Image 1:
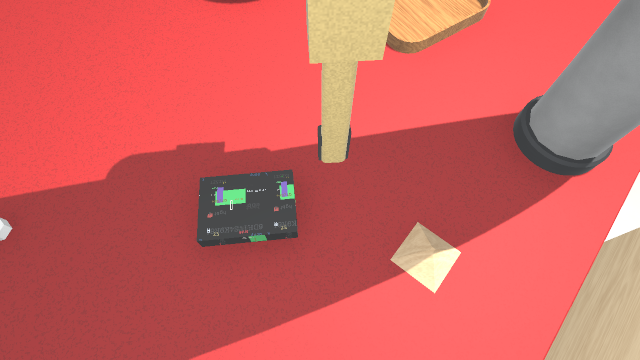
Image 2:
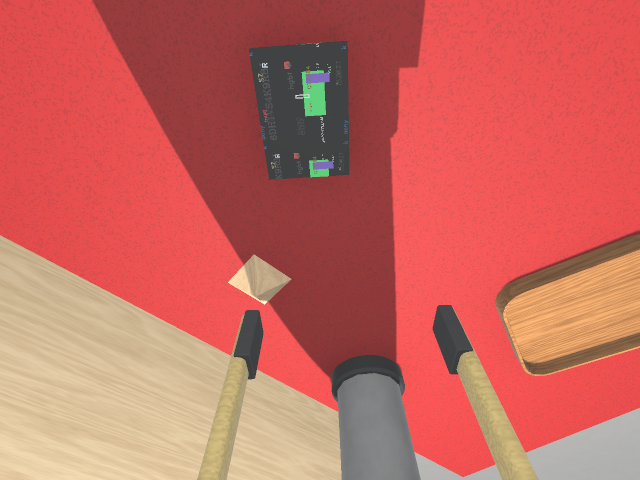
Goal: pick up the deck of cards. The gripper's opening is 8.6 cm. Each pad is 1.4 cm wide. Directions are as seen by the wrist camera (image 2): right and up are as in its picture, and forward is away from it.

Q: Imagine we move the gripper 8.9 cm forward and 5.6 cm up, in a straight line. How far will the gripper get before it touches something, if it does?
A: All the way
